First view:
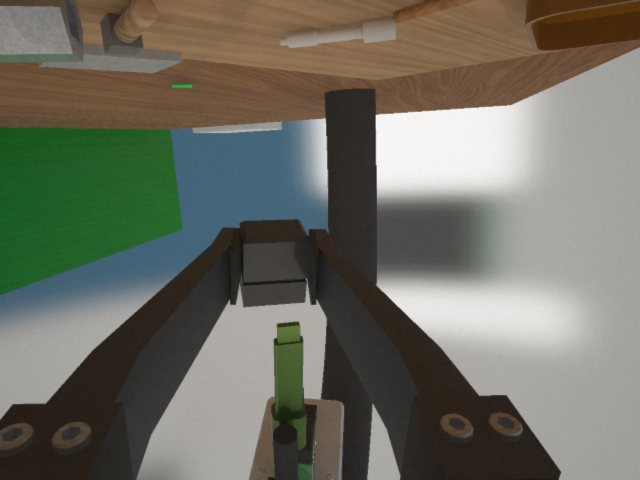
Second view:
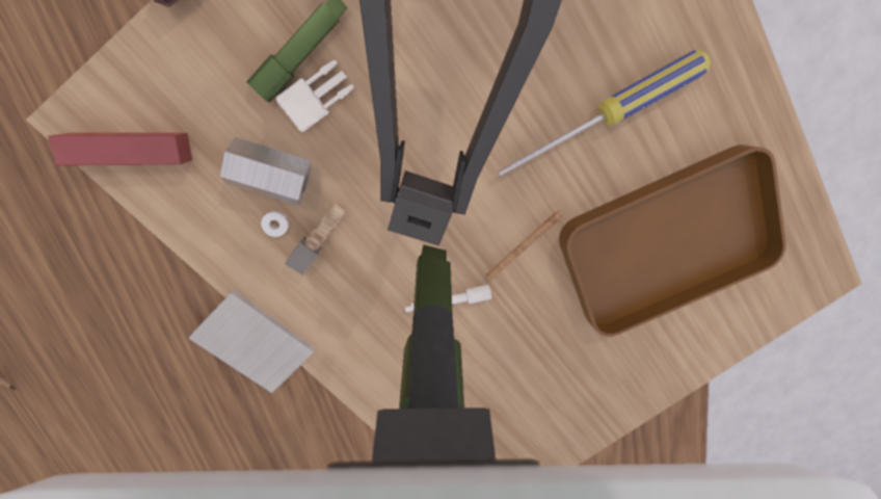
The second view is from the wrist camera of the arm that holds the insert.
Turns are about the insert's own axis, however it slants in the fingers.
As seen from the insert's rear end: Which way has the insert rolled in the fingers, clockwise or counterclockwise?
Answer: Clockwise
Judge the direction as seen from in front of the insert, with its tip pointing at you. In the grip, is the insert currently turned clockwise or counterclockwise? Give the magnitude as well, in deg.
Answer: 17° counterclockwise
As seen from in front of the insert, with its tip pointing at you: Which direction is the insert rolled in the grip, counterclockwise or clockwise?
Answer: Counterclockwise
